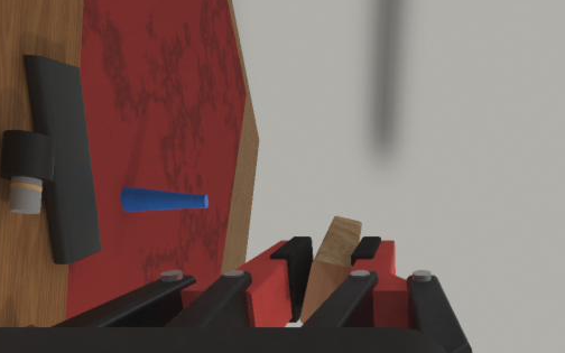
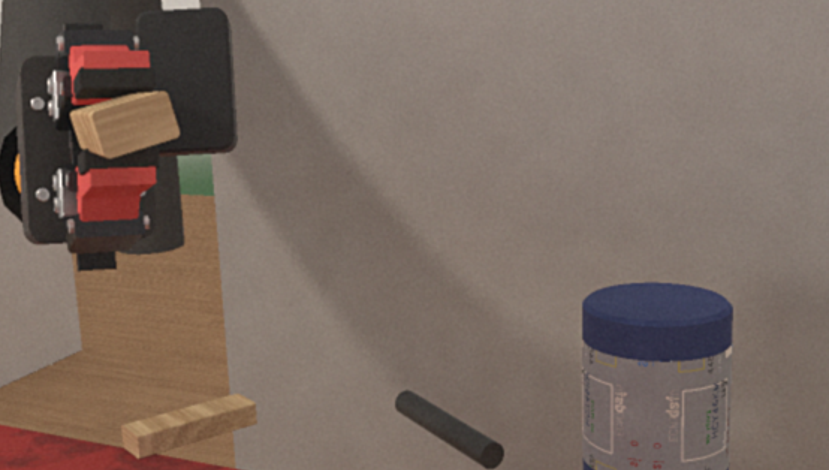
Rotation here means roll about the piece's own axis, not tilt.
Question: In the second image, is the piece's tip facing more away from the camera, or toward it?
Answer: toward
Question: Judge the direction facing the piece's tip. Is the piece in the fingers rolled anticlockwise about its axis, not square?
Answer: yes
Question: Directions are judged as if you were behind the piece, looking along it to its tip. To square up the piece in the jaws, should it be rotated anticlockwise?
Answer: yes
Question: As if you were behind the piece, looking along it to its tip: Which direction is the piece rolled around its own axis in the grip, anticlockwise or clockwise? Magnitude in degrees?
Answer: clockwise, 16 degrees
